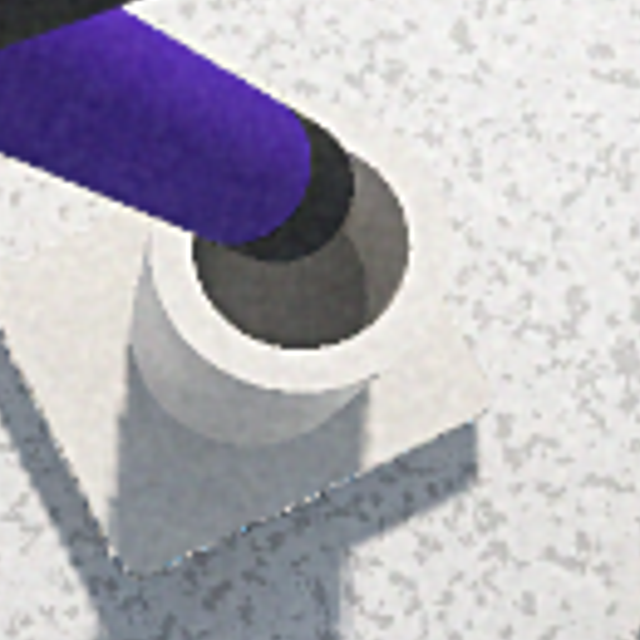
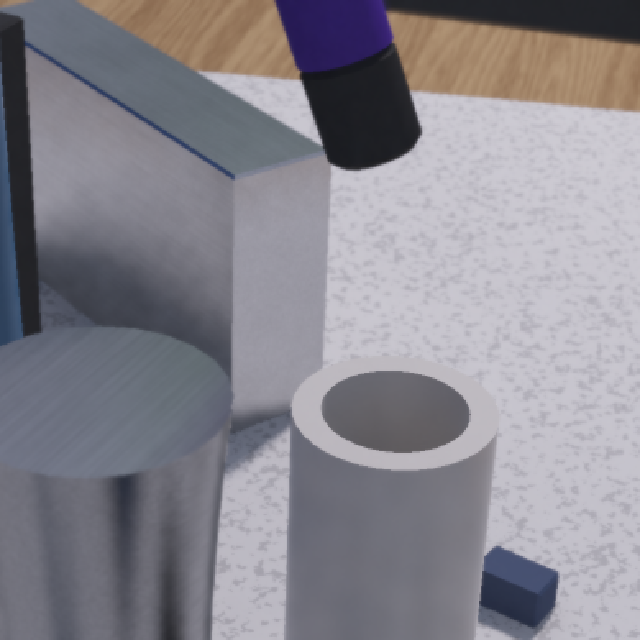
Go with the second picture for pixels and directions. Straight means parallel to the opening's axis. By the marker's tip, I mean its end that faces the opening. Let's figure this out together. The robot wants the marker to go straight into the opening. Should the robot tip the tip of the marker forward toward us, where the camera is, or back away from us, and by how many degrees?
Back away from us, 6 degrees.
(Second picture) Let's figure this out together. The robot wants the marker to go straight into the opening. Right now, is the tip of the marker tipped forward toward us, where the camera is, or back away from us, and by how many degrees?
Forward toward us, 6 degrees.
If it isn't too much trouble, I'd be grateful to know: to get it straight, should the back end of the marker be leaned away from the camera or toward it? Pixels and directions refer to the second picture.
Toward
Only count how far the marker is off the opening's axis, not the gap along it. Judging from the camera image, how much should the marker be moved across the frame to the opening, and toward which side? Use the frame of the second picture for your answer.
4 mm toward the right
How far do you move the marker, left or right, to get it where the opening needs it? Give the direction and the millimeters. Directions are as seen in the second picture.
4 mm right
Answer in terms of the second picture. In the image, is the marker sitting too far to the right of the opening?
No
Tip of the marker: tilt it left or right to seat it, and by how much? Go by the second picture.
Left by 20°
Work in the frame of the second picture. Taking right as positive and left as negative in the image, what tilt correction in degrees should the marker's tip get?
-20°
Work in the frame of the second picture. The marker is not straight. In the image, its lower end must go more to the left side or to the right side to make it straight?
left
